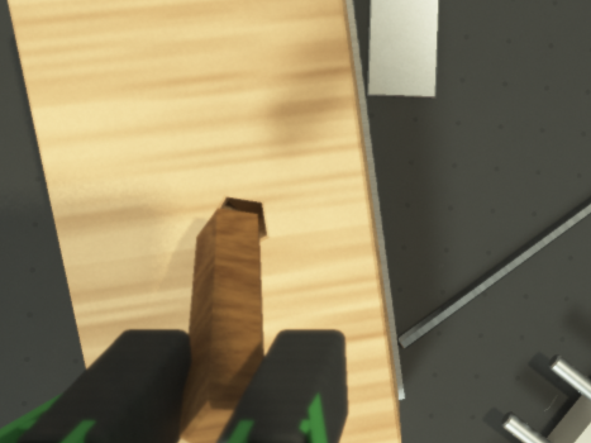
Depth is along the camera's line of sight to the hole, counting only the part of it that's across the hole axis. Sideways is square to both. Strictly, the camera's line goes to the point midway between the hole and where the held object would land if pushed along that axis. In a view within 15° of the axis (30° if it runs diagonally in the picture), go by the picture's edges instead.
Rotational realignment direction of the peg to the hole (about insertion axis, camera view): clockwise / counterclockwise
counterclockwise
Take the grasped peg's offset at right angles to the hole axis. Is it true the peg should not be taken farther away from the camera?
No
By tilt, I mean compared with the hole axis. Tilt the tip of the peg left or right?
Right
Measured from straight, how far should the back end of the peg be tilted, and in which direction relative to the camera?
11°, toward the camera
